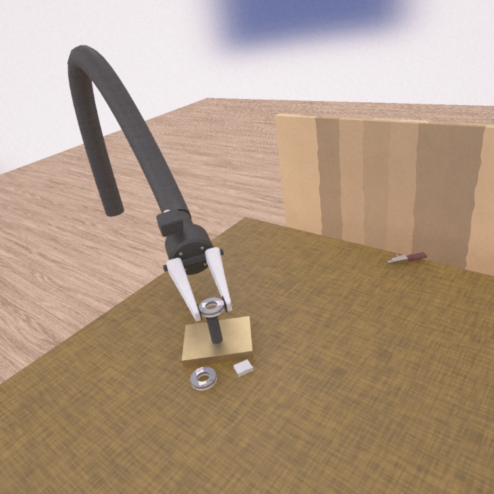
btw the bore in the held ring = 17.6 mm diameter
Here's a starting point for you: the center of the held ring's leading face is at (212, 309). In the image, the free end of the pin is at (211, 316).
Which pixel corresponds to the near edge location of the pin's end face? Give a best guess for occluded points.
(212, 320)
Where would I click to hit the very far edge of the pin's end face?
(211, 312)
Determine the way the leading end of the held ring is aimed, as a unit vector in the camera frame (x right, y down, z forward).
[0.14, 0.85, 0.50]
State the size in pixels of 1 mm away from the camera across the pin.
0.4
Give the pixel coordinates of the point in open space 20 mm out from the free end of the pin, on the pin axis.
(209, 305)
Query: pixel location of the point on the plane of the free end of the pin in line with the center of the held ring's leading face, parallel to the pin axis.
(213, 314)
